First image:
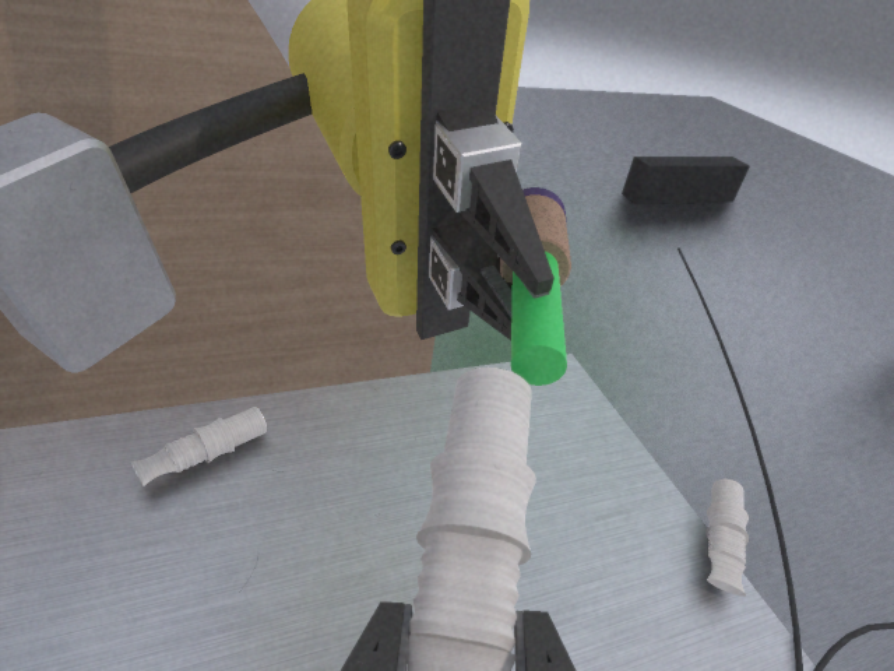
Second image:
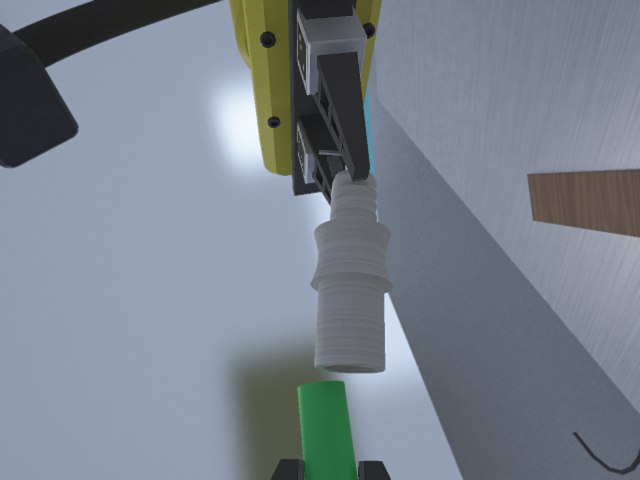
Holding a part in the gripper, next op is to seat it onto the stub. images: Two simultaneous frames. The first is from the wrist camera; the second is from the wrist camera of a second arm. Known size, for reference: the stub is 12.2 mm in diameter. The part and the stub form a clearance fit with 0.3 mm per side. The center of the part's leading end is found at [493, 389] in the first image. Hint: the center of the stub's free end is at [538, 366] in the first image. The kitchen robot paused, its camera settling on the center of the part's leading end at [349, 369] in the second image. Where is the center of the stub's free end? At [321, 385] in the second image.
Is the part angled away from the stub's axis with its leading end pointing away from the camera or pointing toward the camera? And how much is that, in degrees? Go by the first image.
Toward, 9 degrees
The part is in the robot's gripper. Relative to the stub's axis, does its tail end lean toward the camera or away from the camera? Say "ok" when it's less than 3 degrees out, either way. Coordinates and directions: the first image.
Away
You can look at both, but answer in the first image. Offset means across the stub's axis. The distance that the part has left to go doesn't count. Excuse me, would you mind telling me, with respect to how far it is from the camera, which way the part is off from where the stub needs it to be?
Too far from the camera
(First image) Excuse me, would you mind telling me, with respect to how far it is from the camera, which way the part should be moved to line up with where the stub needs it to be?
Nearer the camera
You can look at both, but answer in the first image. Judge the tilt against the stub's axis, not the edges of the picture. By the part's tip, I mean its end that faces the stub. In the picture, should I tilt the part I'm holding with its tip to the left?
Yes
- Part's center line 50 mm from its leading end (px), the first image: [462, 630]
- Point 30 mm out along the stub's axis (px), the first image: [542, 482]
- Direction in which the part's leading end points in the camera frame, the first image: [0.16, -0.76, 0.62]
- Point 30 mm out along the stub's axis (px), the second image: [309, 278]
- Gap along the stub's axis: 1.6 mm
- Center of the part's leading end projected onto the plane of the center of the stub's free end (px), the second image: [350, 376]
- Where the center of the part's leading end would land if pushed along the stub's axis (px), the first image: [493, 384]
